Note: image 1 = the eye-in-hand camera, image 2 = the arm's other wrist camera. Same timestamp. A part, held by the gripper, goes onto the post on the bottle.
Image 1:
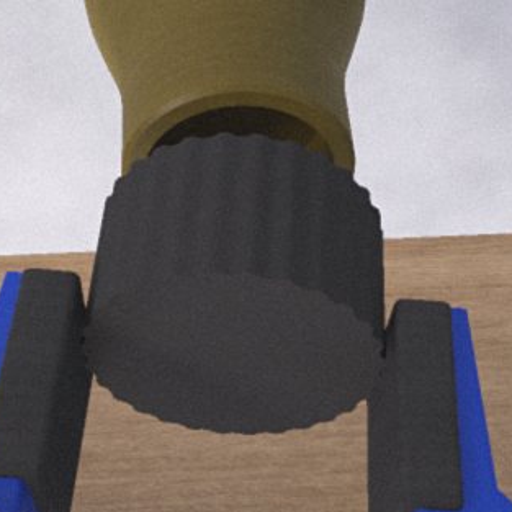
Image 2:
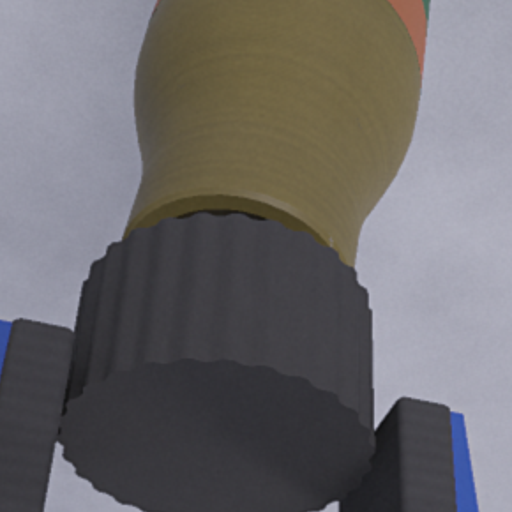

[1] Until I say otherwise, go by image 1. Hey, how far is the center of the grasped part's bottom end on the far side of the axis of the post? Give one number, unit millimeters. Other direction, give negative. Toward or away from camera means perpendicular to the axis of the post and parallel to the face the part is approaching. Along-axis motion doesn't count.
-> +2.4
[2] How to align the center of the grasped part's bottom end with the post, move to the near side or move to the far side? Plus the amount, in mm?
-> 2.4 mm to the near side
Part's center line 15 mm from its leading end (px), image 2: [218, 411]
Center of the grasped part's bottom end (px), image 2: [226, 319]
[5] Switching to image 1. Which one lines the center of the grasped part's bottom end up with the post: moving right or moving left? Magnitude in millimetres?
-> 0.1 mm right
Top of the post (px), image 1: [239, 178]
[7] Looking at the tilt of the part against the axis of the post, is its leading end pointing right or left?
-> Right
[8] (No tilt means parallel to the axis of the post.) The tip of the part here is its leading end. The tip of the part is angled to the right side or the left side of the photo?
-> It is angled to the right side.
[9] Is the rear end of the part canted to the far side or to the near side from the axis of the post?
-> Near side
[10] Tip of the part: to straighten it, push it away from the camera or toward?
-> Toward
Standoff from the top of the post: 8.8 mm
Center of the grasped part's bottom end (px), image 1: [242, 237]
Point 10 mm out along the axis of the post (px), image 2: [220, 337]
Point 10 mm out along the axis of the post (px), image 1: [243, 233]
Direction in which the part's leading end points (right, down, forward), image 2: [0.05, -0.86, 0.50]
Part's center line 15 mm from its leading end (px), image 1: [235, 324]
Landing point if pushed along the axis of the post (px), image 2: [236, 273]
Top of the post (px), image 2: [233, 284]
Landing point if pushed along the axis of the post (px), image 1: [239, 189]
